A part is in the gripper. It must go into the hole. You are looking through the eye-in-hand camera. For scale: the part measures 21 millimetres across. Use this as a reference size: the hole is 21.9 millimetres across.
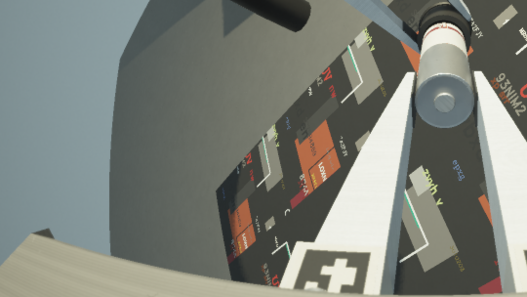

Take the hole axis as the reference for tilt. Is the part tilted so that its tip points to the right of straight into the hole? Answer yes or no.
no

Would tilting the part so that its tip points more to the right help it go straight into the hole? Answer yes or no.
yes
